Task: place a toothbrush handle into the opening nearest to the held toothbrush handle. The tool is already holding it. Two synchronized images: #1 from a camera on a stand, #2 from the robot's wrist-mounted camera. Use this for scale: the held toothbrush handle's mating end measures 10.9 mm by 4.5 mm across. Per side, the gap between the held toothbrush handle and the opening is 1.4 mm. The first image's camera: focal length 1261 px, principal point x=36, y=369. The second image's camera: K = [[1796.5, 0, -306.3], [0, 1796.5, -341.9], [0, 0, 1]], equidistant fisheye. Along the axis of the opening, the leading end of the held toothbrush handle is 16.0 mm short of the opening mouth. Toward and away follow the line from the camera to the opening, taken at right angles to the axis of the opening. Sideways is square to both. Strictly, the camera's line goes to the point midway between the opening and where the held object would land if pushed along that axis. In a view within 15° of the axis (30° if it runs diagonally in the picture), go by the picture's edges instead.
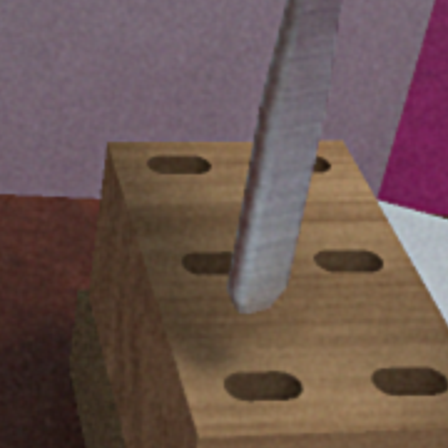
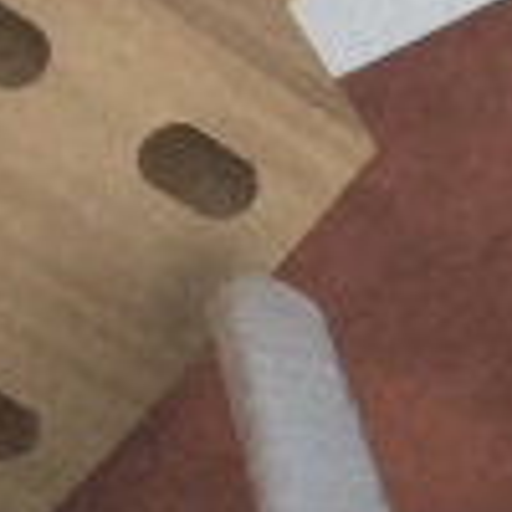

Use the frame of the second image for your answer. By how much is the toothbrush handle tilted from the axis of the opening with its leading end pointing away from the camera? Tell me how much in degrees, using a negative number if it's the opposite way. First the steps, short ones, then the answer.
If it were straight, the toothbrush handle would be seen about 34° from end-on
It's seen about 36° from end-on
Its back end leans 36 - 34 = 2° away from the camera, so its leading end points toward the camera
=> -2
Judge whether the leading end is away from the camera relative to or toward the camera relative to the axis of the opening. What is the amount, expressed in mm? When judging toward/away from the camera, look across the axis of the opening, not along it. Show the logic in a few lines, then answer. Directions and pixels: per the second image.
The second image: leading end at x=257, y=289, opening at x=198, y=172
The first image: leading end at x=253, y=306, opening at x=263, y=386
Let g be the gap along the axis, d the offset away from the second image's camera, and s the offset to the right in the second image
s ≈ 0.8 mm
In the second image it looks 11.9 mm out along the axis: 0.5 g + 0.86 d = 11.9
In the first image it looks 12.0 mm out along the axis: 0.76 g + 0.07 d - 0.64 s = 12.0
Solving: g = 16.0 mm, d = 4.5 mm
=> away, 4.5 mm
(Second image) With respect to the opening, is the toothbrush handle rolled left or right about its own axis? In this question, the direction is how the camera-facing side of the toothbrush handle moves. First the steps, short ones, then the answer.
Across its leading end, its midline runs from x=224, y=282 to x=289, y=295
Matched to the opening, that would run from x=230, y=273 to x=283, y=304
So it's rolled about 19° left
=> left
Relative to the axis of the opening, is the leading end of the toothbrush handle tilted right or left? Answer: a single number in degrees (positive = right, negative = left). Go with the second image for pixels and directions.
3
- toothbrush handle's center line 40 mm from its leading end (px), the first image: x=299, y=74
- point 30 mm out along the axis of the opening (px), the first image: x=299, y=240
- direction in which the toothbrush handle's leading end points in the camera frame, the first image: [-0.06, 0.79, 0.61]
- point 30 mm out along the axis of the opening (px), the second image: x=267, y=339
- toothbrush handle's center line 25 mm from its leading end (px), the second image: x=310, y=465
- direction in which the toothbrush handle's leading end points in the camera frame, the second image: [0.10, -0.25, 0.96]
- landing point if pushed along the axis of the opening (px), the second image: x=221, y=205
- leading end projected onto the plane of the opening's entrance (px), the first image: x=236, y=380
